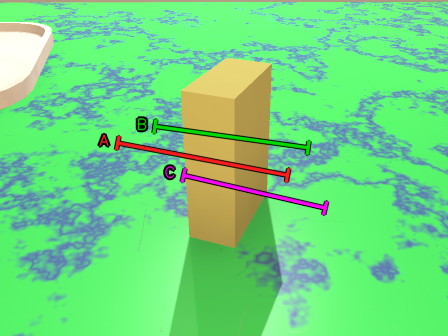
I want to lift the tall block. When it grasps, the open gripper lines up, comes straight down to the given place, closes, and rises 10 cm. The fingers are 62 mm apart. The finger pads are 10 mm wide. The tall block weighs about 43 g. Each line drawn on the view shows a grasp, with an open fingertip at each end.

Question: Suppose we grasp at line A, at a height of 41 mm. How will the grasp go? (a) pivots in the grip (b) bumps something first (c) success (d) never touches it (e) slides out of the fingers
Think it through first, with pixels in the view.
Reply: Open fingertips: [117, 143] and [287, 175]
Way in: clear.
Between the pads: nothing. They close 2 mm to the side of it.
Answer: d
